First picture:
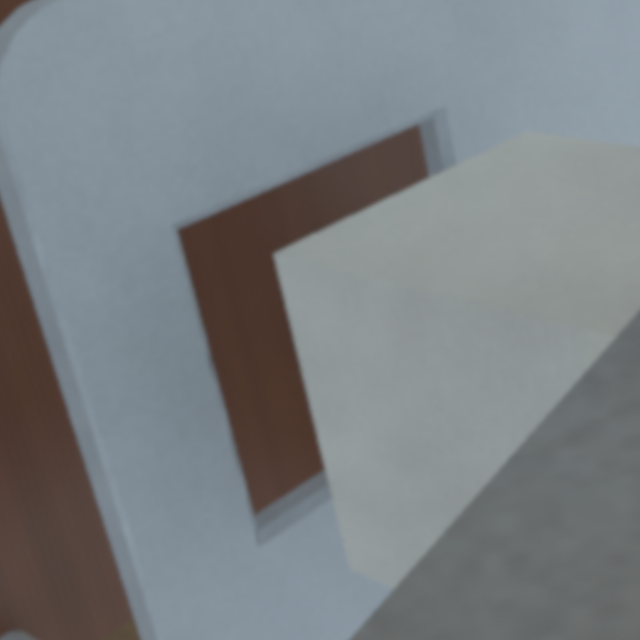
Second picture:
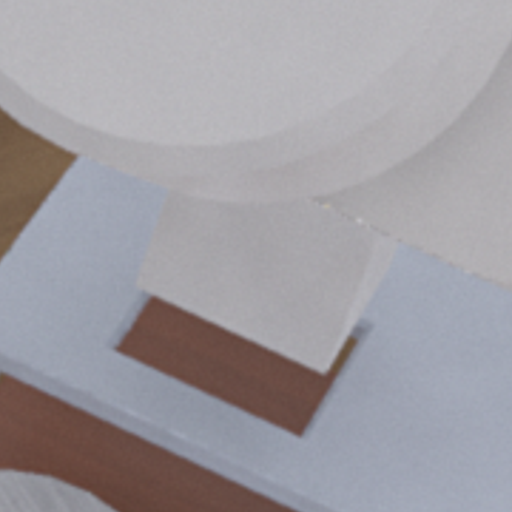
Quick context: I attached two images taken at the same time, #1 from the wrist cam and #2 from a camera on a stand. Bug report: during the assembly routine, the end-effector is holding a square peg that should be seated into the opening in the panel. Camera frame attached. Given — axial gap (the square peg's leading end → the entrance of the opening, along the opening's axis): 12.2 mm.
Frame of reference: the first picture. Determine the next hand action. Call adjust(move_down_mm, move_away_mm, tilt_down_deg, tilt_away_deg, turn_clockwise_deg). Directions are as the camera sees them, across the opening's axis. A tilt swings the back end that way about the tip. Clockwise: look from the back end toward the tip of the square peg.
adjust(0.0, 0.0, 0, 0, 0)
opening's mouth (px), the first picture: (356, 316)
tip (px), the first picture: (442, 340)
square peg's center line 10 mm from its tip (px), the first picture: (519, 361)
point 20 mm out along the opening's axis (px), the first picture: (501, 355)
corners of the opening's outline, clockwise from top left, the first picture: (183, 231), (440, 117), (489, 382), (264, 533)
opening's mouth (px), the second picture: (241, 334)
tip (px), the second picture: (263, 276)
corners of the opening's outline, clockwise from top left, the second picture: (183, 240), (367, 324), (302, 434), (112, 345)
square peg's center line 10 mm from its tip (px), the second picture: (281, 227)
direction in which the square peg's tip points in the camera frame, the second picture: [-0.18, 0.77, 0.61]
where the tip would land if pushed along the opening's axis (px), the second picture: (241, 334)
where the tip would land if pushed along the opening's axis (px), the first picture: (356, 316)
